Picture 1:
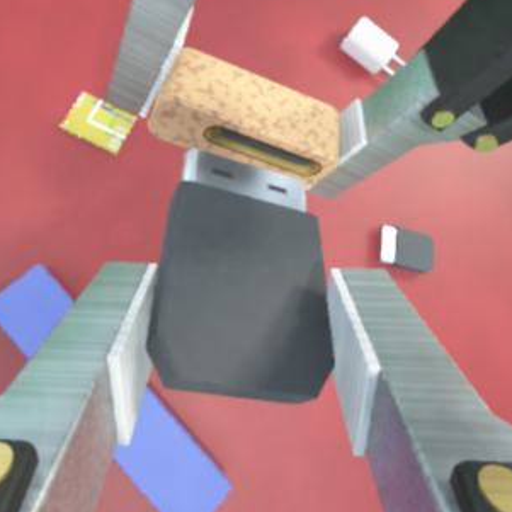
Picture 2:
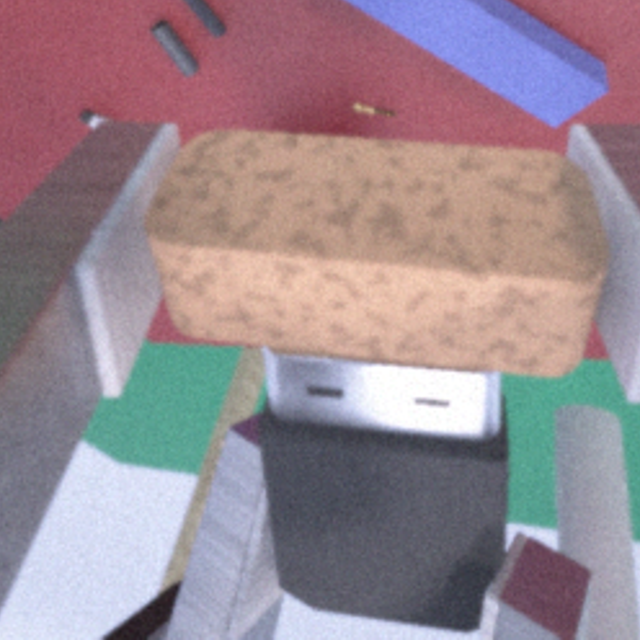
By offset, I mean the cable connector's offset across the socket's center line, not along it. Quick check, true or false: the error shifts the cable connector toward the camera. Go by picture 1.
True
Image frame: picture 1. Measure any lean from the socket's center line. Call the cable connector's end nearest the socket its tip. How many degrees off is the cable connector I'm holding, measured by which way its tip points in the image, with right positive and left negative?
-6.5°
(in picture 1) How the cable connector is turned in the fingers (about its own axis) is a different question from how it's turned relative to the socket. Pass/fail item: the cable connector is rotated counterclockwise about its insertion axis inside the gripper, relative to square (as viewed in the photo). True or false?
False
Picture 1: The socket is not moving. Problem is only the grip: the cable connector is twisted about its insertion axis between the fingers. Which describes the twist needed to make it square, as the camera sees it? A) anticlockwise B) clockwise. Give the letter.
A
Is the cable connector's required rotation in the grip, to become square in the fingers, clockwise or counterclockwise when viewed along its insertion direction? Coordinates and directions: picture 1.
Counterclockwise
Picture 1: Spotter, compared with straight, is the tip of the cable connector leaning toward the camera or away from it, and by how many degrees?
Away from the camera, 9.6°
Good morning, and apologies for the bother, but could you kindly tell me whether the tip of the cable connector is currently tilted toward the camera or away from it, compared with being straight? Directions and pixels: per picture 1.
Away
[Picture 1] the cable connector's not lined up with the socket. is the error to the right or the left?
to the left
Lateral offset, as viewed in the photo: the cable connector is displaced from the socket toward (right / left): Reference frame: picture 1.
Left
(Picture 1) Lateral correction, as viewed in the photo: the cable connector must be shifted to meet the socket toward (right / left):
Right
